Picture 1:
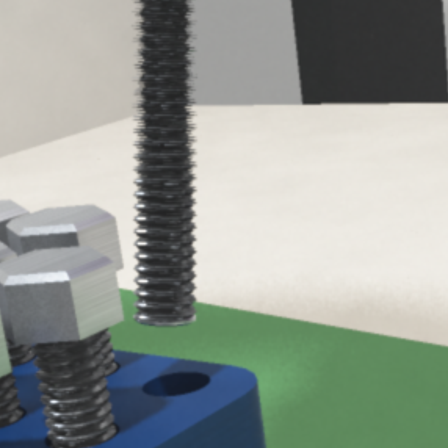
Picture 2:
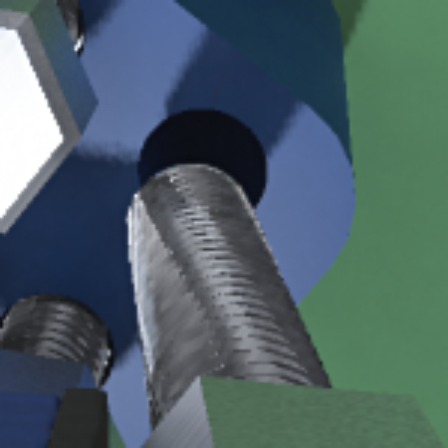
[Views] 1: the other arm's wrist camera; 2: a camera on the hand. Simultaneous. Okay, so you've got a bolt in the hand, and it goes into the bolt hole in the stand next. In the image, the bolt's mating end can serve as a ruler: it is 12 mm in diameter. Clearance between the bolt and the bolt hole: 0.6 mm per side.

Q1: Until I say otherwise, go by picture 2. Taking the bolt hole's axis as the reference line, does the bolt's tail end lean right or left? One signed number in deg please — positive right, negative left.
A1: 7
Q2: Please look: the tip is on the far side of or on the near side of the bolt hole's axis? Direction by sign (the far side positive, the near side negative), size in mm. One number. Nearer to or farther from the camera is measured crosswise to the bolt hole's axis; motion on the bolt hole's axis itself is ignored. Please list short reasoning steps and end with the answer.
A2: Picture 2: tip at [190, 223], bolt hole at [202, 171]
Picture 1: tip at [165, 320], bolt hole at [176, 383]
Let g be the gap along the axis, d the offset away from picture 2's camera, and s the offset to the right in picture 2
s ≈ 0.0 mm
In picture 2 it looks 5.0 mm out along the axis: 0.32 g + 0.95 d = 5.0
In picture 1 it looks 12.1 mm out along the axis: 0.94 g - 0.32 d - 0.09 s = 12.1
Solving: g = 13.2 mm, d = 0.8 mm
Final answer: 0.8
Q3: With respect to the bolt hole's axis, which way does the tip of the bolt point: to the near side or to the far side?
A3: far side
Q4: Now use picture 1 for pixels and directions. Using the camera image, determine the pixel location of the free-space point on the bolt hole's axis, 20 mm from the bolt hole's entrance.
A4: [161, 284]
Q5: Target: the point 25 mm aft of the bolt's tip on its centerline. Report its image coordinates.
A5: [165, 187]
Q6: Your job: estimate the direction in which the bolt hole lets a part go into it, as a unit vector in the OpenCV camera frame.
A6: [0.08, 0.93, 0.36]
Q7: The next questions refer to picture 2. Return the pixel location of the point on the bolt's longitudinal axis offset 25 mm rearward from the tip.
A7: [212, 303]
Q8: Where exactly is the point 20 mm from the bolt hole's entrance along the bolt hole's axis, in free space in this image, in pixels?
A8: [187, 241]
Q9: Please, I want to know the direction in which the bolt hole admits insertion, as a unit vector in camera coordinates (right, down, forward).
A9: [-0.01, -0.20, 0.98]
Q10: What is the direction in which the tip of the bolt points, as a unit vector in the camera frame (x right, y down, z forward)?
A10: [-0.16, -0.10, 0.98]
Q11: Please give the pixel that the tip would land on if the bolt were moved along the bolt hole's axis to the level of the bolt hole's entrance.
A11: [200, 178]
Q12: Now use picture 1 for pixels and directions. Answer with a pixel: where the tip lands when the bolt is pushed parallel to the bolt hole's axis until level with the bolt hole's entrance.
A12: [175, 385]
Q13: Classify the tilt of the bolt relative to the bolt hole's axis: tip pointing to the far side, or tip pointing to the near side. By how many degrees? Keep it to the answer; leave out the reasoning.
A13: 5 degrees to the near side
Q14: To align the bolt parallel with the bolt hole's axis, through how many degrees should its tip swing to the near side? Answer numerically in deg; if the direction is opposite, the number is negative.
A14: -5
